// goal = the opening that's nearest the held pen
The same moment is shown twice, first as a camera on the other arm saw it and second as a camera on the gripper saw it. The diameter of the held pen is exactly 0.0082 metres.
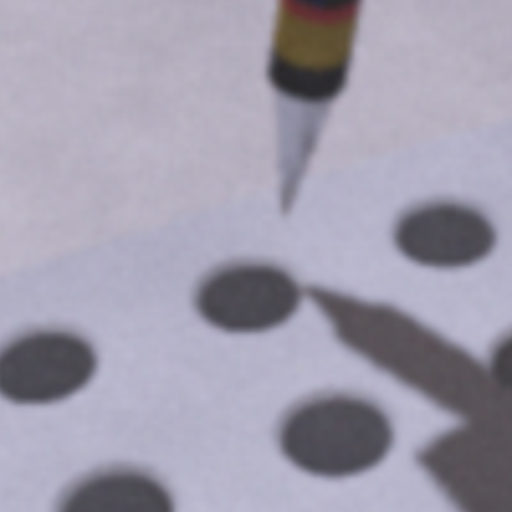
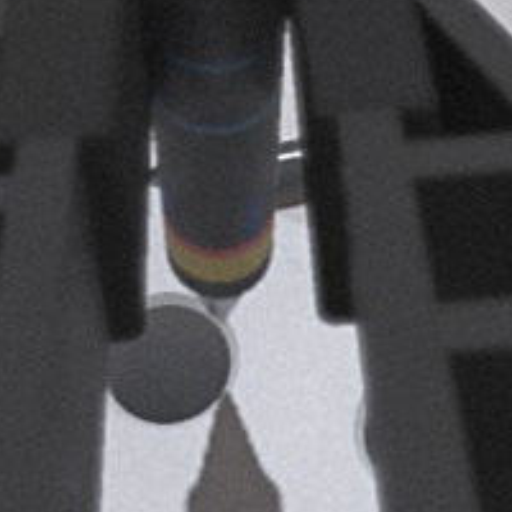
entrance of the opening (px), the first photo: (249, 293)
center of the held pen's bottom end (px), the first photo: (284, 214)
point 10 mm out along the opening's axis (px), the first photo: (242, 222)
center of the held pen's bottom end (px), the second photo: (220, 319)
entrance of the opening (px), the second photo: (166, 359)
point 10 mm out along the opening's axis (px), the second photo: (153, 308)
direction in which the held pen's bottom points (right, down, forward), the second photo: [0.06, 0.48, 0.87]
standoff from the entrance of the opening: 8.0 mm
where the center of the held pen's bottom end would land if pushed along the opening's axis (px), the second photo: (228, 359)
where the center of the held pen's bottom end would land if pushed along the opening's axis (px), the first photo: (289, 270)

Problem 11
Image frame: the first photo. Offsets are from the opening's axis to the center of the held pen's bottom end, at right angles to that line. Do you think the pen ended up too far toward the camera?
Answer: No

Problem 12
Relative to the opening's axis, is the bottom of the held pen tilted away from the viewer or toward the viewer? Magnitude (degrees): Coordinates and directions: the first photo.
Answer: away, 5°

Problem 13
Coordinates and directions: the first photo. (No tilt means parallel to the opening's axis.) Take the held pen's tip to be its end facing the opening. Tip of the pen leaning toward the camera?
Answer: No

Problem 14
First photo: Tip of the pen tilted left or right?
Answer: Left

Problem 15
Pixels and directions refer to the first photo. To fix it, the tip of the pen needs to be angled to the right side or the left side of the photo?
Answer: It needs to be angled to the right side.

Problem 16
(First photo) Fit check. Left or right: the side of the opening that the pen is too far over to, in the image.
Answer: Right
